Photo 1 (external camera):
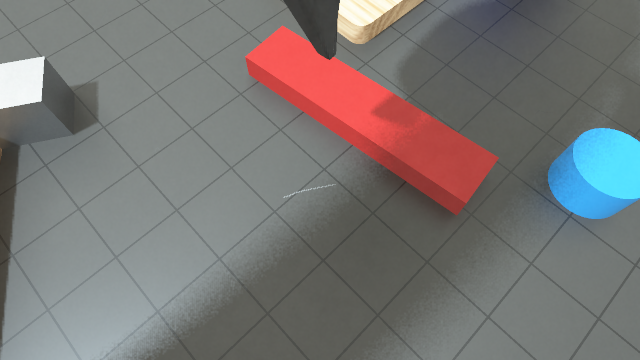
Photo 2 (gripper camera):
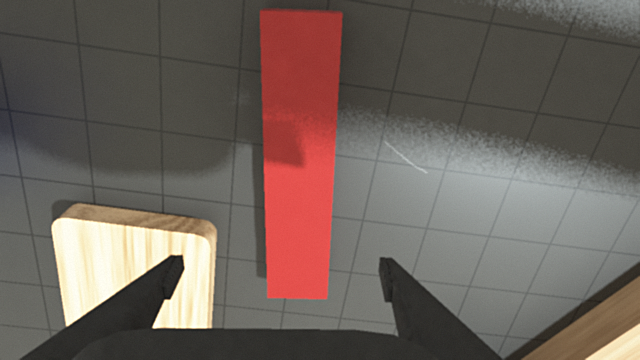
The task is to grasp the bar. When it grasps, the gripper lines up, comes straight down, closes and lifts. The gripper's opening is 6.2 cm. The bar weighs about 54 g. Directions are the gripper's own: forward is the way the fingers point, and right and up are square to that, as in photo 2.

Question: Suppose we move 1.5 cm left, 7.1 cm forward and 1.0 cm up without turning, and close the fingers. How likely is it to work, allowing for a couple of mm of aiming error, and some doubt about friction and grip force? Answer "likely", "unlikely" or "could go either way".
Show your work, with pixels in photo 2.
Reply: Open fingertips: (193, 147) and (327, 149)
Their height above the table: 0.1 cm
Way in: a finger hits the bar at (328, 156).
Answer: unlikely
